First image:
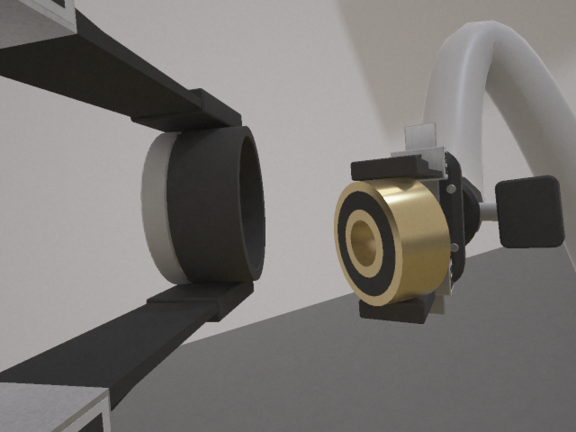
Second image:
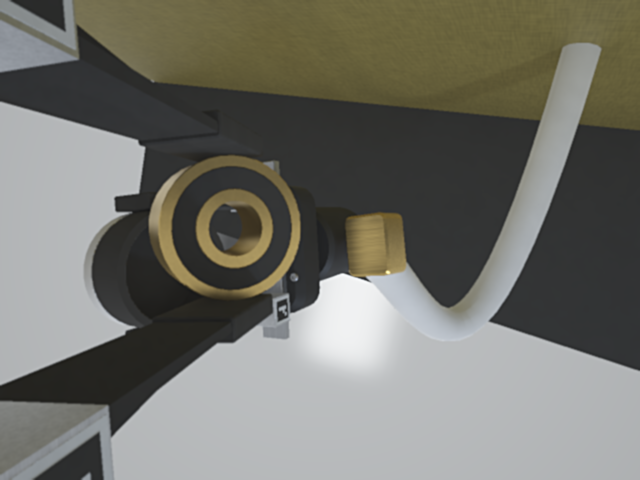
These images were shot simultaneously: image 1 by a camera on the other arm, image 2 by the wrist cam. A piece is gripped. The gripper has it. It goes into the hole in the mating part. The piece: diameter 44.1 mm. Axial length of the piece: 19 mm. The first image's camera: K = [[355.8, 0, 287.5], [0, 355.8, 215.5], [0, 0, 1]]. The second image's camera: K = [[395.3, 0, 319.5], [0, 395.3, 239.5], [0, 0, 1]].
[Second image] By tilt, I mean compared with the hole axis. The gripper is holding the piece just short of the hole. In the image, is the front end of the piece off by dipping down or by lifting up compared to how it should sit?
up

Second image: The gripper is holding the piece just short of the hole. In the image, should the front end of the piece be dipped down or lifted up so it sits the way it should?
down

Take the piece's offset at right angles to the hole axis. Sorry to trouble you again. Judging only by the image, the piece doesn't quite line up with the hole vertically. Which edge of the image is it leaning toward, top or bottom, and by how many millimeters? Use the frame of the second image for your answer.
Top, 16 mm

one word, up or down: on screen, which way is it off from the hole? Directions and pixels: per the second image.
up

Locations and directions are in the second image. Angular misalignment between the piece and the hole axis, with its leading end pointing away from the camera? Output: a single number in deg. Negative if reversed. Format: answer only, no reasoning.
23.3

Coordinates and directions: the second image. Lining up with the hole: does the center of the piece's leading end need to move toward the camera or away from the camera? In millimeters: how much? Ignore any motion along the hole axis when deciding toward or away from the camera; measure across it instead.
Away, 10 mm

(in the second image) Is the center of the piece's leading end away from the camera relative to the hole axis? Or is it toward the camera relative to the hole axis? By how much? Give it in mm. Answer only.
Toward, 10 mm
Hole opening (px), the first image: (254, 203)
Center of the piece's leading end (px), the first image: (362, 243)
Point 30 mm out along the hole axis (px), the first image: (343, 197)
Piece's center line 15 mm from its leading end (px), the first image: (397, 237)
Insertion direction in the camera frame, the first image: [-1.00, 0.06, 0.07]
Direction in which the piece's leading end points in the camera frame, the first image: [-0.94, 0.12, -0.33]
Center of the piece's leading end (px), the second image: (218, 226)
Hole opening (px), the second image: (178, 269)
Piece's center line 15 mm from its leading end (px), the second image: (232, 228)
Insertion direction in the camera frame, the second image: [-0.81, 0.02, 0.58]
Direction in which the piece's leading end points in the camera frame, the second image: [-0.51, -0.06, 0.86]
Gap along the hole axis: 36 mm
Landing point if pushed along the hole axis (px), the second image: (157, 230)
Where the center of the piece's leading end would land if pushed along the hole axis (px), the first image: (261, 249)

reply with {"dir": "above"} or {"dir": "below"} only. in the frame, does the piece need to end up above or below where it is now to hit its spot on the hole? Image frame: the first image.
{"dir": "above"}

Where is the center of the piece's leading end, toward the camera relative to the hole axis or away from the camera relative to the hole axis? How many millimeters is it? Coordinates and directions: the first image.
Away, 9 mm

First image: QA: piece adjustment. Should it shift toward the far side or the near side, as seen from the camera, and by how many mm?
Near side, 9 mm
